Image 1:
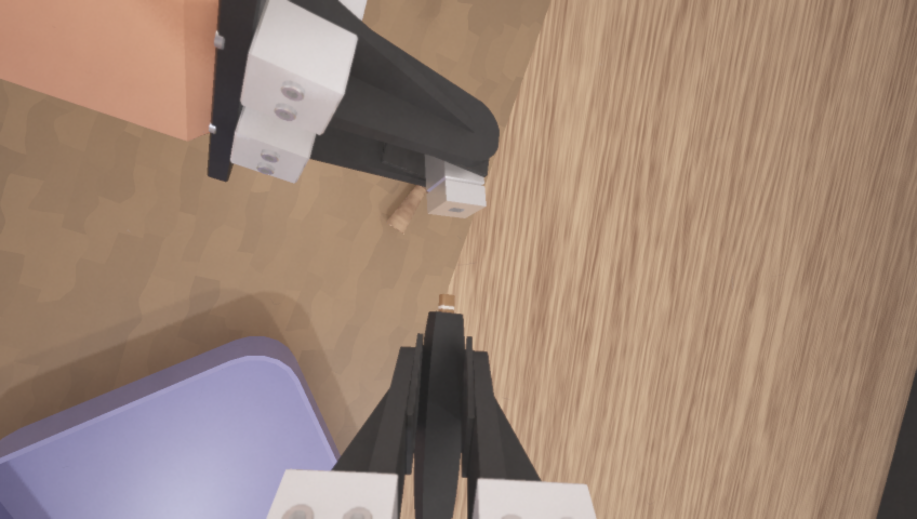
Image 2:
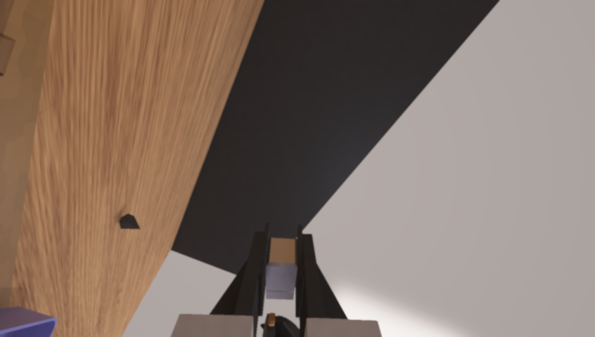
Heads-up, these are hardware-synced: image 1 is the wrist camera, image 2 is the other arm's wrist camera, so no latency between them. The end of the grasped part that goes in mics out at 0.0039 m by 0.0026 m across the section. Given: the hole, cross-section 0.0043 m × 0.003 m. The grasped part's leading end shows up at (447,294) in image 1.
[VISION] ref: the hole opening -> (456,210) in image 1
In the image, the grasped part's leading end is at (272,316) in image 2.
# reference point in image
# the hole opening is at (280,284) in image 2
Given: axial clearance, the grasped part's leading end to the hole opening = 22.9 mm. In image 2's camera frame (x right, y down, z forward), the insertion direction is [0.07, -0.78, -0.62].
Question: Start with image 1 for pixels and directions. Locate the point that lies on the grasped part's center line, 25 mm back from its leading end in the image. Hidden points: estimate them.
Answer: (441,393)
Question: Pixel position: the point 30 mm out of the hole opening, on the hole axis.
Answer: (463,320)
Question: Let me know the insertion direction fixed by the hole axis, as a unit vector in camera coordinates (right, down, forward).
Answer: [-0.06, -0.97, 0.22]
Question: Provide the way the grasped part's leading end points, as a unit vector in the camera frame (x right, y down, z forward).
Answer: [0.05, -0.98, 0.20]
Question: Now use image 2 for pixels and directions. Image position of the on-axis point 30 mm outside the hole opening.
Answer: (278,317)
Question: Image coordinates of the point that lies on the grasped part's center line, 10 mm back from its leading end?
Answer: (270,328)
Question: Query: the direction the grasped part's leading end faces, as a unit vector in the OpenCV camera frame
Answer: [0.14, -0.83, -0.54]
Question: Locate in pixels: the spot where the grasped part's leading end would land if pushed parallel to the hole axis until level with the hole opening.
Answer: (273,291)
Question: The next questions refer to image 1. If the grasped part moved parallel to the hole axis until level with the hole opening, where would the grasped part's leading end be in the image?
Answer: (442,212)
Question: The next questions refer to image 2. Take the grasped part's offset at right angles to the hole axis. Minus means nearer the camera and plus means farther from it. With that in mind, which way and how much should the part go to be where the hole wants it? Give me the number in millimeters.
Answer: +2.8 mm
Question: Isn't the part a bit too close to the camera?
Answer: Yes
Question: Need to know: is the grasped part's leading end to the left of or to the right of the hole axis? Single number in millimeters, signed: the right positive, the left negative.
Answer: -2.9
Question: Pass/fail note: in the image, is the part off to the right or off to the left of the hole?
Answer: Off to the left
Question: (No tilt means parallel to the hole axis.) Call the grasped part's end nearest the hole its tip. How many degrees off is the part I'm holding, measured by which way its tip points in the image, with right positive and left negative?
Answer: 4.1°
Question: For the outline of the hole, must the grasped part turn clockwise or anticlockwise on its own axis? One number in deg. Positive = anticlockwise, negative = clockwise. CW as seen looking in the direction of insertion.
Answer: 3.6
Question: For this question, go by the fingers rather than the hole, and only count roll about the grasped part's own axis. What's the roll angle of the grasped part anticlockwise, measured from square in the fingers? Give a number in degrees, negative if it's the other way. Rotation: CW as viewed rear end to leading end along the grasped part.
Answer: -31.8
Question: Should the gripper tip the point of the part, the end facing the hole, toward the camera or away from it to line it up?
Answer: Toward the camera
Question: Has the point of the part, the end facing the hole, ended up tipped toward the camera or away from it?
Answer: Away from it
